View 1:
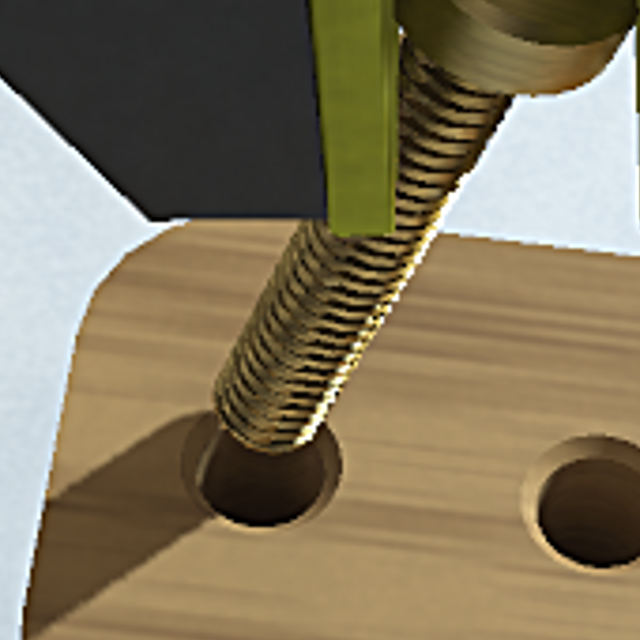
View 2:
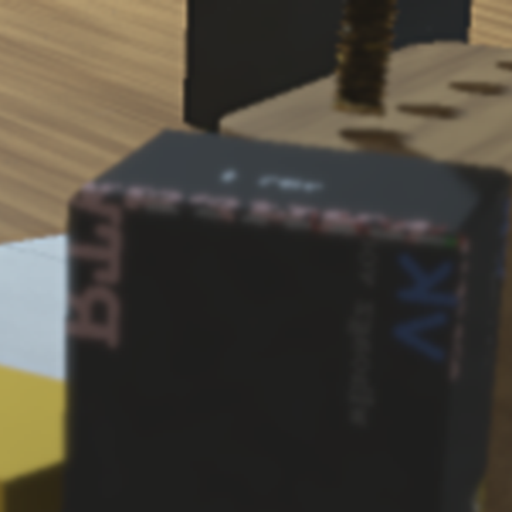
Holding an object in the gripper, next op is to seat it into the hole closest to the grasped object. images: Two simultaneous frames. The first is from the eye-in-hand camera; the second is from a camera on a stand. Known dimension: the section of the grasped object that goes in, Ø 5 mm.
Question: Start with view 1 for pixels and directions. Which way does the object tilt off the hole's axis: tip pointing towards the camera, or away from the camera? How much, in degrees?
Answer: Towards, 0.7 degrees
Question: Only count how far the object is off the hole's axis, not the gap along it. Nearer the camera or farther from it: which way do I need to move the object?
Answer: Nearer the camera.
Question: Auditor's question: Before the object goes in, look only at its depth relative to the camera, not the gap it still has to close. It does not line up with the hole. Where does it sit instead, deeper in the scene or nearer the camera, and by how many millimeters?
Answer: Deeper in the scene, 1.8 mm
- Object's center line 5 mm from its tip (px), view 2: [365, 51]
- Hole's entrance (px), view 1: [261, 463]
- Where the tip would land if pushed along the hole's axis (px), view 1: [264, 427]
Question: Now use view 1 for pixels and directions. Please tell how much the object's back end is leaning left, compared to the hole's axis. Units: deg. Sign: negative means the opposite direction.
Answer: -15.2
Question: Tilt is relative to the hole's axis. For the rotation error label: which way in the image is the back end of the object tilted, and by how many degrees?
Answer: Right, 15.2°
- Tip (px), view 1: [265, 406]
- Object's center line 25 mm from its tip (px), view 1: [460, 62]
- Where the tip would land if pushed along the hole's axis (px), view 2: [356, 133]
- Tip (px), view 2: [358, 112]
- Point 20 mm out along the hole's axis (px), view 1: [274, 191]
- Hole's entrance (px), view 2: [377, 135]
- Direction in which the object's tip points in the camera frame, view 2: [-0.13, 0.97, 0.20]
